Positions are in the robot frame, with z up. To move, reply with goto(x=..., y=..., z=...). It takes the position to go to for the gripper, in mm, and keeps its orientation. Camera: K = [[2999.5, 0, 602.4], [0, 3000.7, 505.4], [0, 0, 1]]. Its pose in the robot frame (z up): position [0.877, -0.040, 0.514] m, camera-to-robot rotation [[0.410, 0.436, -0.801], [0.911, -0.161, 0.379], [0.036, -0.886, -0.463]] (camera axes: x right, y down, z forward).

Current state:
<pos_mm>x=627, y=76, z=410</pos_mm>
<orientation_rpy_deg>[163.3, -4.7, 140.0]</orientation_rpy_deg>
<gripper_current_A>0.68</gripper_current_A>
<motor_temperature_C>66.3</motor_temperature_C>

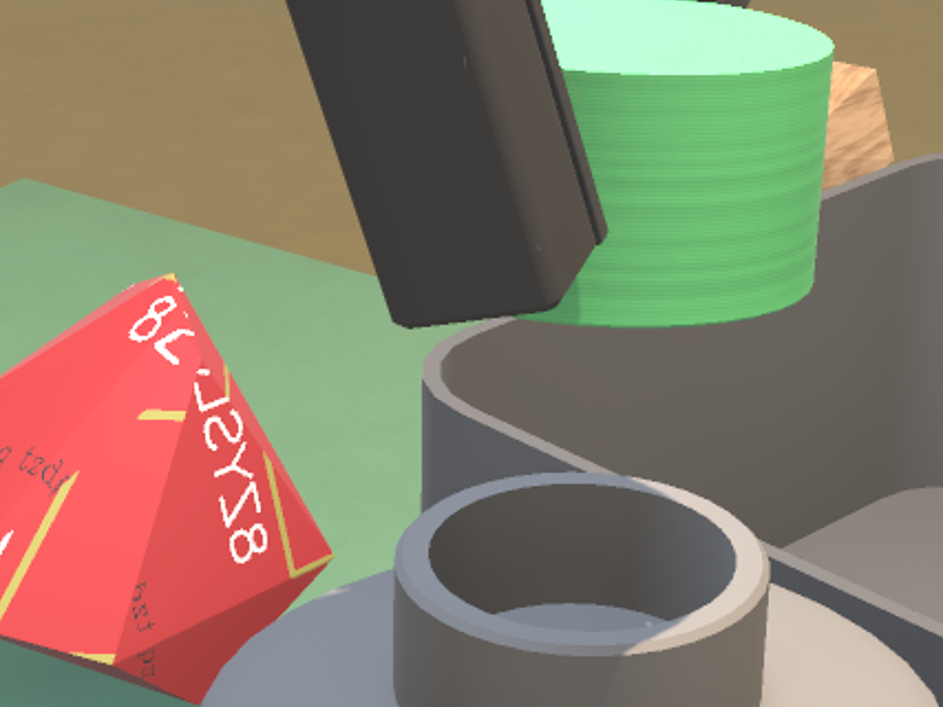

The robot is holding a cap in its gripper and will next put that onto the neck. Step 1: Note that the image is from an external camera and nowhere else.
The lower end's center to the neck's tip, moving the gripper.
goto(x=626, y=77, z=377)
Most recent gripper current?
0.68 A
